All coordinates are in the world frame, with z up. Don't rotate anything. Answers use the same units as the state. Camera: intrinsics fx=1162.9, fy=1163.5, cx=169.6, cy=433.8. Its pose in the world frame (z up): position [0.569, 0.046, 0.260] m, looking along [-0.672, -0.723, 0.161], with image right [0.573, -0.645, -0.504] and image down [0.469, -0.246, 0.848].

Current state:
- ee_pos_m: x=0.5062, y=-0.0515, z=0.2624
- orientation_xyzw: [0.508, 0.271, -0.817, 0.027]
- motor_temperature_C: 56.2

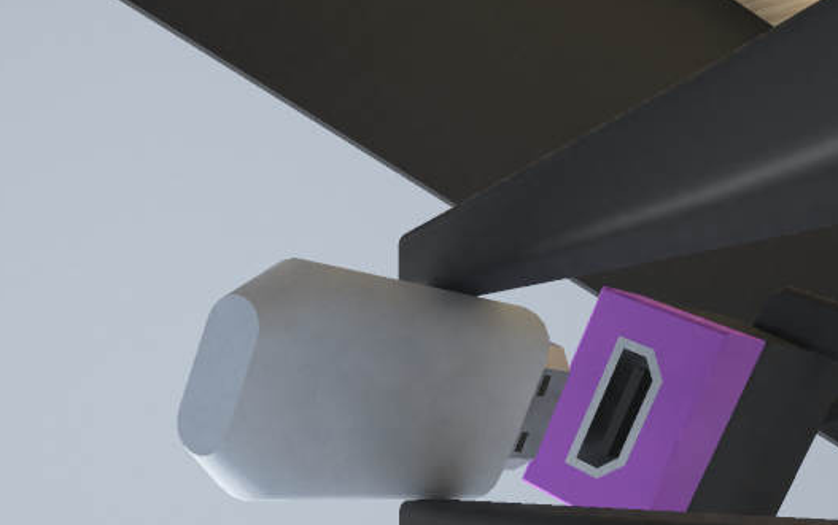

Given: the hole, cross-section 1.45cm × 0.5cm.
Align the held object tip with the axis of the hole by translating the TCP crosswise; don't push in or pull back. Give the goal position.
x=0.5038, y=-0.0516, z=0.2628
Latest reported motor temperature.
56.2 C
